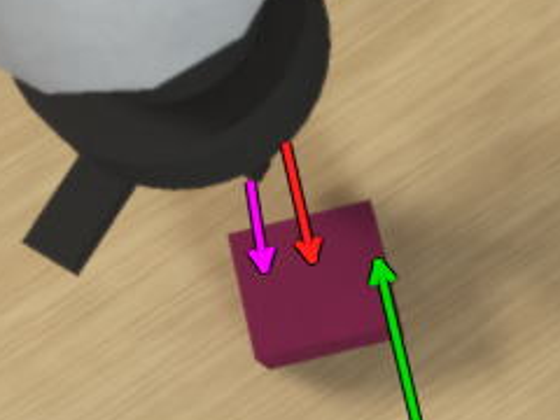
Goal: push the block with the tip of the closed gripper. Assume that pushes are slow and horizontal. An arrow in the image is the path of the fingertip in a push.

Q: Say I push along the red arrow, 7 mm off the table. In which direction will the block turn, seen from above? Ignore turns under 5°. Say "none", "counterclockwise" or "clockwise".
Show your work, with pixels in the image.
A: The push goes from (285, 144) to (312, 260).
In the image, it goes mostly down.
The center of mass is at (318, 287). Projected to the push's height, it's at (321, 291).
The push's line passes through the center of mass.
Pushing down, through the center of mass, slides it with almost no turn.
Answer: none
